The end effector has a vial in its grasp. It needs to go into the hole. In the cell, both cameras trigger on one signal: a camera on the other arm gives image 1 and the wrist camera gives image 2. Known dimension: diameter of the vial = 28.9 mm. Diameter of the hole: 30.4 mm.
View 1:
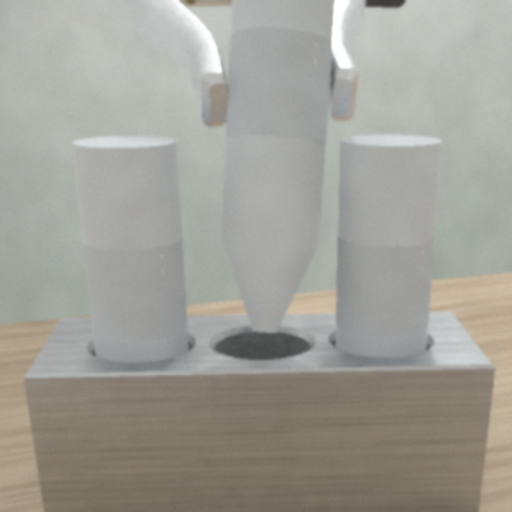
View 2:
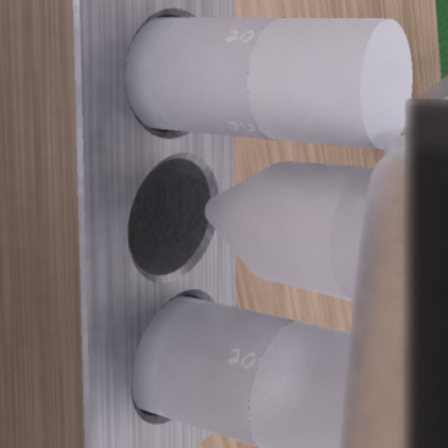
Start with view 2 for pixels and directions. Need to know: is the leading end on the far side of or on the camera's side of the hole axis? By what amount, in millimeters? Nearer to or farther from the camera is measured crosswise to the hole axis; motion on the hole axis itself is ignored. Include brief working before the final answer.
View 2: leading end at [215, 209], hole at [177, 216]
View 1: leading end at [264, 331], hole at [262, 341]
Let g be the gap along the axis, d the offset away from view 2's camera, and s the offset downward in view 2
s ≈ -3.4 mm
In view 2 it looks 9.2 mm out along the axis: 0.77 g + 0.64 d + 0.01 s = 9.2
In view 1 it looks 3.1 mm out along the axis: 0.95 g - 0.31 d + 0.11 s = 3.1
Solving: g = 6.0 mm, d = 7.2 mm
=> far side, 7.2 mm
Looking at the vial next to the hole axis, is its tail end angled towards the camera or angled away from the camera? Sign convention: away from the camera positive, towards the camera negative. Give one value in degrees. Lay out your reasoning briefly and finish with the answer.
Leading end at [215, 209]
30 mm back along its center line: [295, 222]
If it were straight, that would be at [312, 224]
The difference has a component of 14.6 px towards the camera
At about 2.0 px/mm, that's 14.6 / 2.0 = 7.3 mm
Its tail end leans asin(7.3 / 30) = 14° that way, so its leading end points away from the camera
=> -14
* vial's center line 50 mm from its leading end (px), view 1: [274, 158]
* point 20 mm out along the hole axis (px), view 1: [261, 278]
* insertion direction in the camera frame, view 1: [0.00, 0.90, 0.45]
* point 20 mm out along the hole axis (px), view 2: [240, 226]
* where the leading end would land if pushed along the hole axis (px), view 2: [198, 206]
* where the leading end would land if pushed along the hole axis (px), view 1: [265, 350]
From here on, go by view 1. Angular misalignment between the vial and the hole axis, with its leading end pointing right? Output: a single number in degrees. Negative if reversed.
-4
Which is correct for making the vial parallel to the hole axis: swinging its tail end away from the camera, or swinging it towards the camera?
towards
